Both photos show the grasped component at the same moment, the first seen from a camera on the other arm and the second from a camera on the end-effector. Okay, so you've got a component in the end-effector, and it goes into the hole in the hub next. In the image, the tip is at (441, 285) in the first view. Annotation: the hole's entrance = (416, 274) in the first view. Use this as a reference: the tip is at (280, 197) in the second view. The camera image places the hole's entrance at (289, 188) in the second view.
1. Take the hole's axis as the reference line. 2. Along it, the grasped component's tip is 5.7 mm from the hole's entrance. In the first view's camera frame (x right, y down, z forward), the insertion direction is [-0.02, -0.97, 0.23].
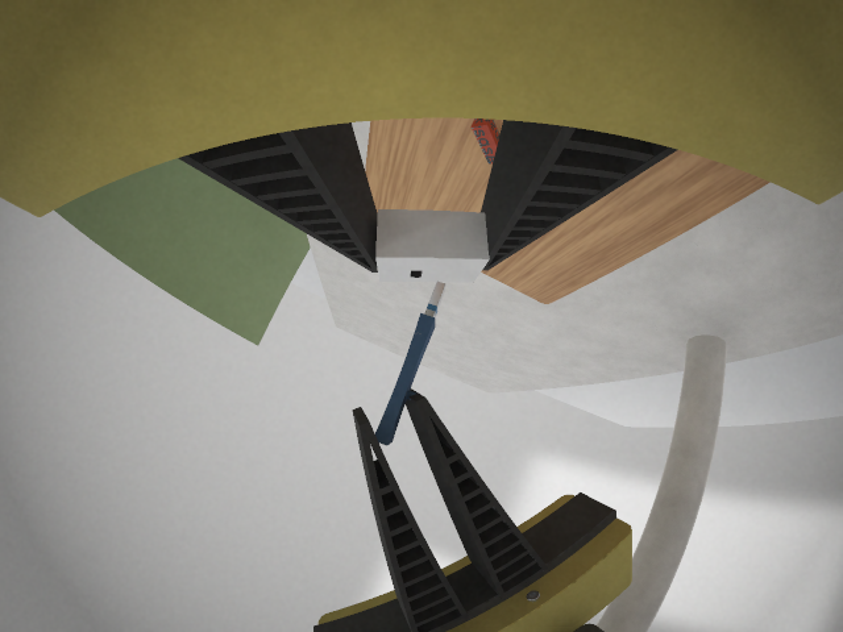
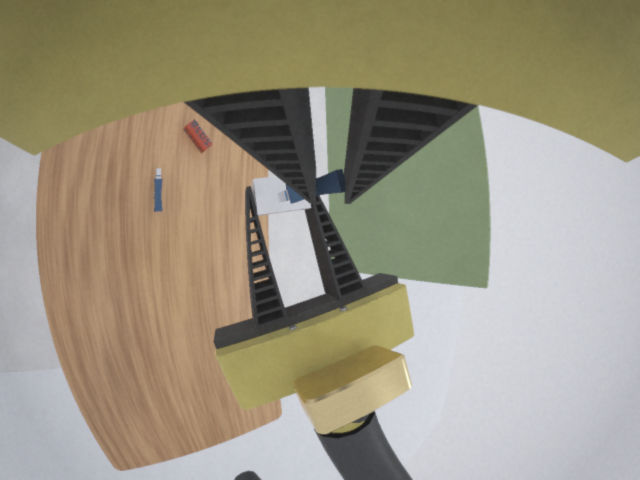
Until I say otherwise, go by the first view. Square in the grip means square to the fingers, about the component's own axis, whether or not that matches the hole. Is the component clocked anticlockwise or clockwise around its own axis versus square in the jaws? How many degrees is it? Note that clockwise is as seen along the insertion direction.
19° anticlockwise
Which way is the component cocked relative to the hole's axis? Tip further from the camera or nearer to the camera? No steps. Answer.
further
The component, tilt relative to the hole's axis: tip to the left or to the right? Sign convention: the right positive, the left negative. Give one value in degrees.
+21
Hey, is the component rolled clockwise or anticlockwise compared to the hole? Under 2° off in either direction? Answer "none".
anticlockwise
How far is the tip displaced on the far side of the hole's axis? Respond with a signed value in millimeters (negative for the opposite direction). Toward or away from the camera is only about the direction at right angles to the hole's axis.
-4.9
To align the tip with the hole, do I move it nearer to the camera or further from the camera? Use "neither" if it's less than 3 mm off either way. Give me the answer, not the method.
further
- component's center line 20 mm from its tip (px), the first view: (418, 346)
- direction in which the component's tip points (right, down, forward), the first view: [0.34, -0.90, 0.26]
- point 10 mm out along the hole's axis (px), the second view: (292, 185)
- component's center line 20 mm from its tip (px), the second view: (300, 191)
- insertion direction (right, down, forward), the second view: [-0.36, -0.02, 0.93]
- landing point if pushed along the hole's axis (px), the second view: (278, 198)
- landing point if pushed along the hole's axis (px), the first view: (440, 268)
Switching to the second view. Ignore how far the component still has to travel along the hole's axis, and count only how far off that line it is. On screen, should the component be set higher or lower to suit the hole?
higher
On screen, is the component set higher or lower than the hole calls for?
lower
